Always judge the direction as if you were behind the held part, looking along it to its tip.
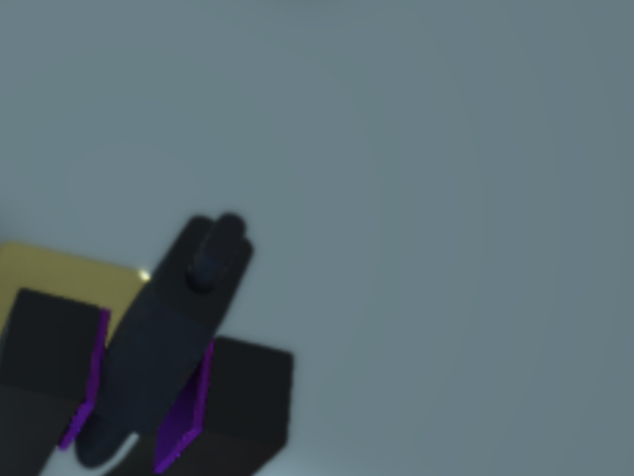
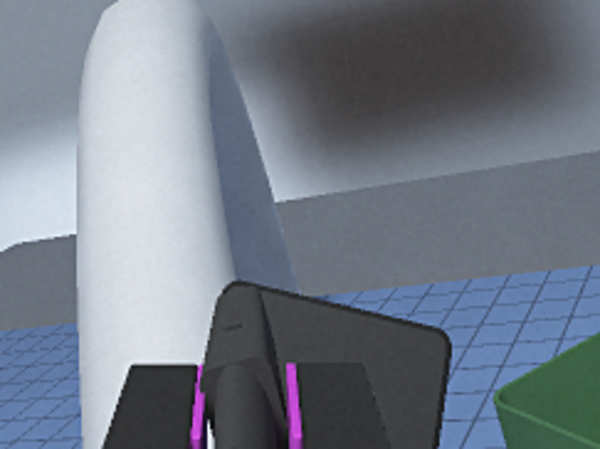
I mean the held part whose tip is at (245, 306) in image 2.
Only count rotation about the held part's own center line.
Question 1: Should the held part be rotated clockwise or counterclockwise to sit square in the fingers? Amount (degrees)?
clockwise, 16°

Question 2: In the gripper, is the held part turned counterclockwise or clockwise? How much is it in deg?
counterclockwise, 16°
